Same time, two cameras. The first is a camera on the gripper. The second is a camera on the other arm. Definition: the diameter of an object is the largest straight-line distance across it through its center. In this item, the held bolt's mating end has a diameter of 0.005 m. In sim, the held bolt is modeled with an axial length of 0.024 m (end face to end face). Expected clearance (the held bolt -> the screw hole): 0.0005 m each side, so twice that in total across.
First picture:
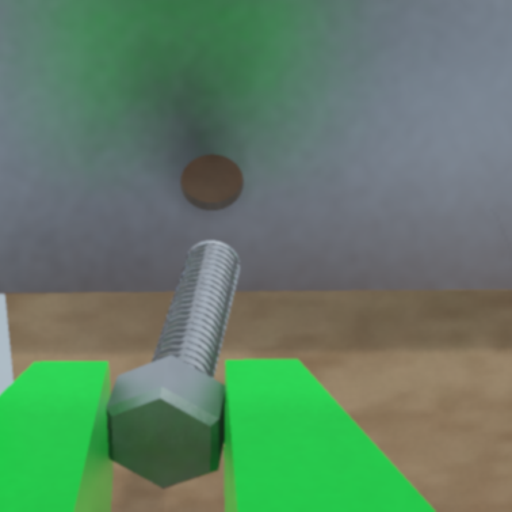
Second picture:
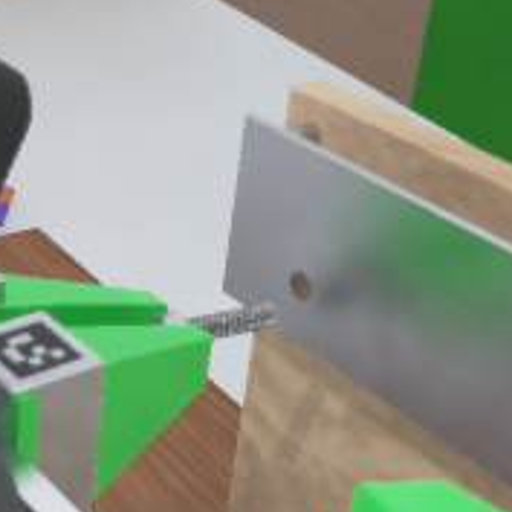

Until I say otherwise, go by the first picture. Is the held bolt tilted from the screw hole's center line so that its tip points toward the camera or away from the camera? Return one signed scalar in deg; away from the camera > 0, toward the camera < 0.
1

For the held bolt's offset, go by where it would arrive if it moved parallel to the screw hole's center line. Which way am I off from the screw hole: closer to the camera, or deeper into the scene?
Deeper into the scene.

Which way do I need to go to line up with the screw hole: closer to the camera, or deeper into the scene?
Closer to the camera.

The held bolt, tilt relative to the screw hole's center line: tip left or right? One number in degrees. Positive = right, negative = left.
10

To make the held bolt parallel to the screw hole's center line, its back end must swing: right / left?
Right

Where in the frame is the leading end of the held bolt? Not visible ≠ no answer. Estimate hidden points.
(213, 262)

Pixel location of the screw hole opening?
(212, 182)

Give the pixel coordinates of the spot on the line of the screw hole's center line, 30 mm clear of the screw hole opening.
(219, 389)

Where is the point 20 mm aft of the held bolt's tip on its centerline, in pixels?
(171, 408)

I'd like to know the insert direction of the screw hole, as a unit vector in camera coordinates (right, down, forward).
[-0.04, -0.44, 0.90]

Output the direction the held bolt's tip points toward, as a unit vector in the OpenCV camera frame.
[0.13, -0.43, 0.89]

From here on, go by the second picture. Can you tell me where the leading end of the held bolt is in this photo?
(270, 314)

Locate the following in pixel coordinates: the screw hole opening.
(301, 285)

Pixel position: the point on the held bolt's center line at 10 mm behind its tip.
(225, 324)

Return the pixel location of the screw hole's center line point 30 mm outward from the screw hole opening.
(179, 327)

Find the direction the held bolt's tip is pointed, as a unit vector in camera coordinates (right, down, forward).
[0.93, -0.16, 0.33]

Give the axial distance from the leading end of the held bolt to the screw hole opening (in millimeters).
7 mm

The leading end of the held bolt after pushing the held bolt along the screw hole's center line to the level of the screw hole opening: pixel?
(297, 304)

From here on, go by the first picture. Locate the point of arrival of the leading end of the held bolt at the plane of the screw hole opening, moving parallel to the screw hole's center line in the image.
(212, 222)

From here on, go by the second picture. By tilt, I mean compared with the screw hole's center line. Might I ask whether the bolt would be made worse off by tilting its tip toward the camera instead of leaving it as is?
Yes

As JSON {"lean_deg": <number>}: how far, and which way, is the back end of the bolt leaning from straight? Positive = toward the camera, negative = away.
{"lean_deg": -7}

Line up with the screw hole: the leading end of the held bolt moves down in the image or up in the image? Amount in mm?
Up, 3 mm

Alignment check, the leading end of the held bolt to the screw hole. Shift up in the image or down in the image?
Up
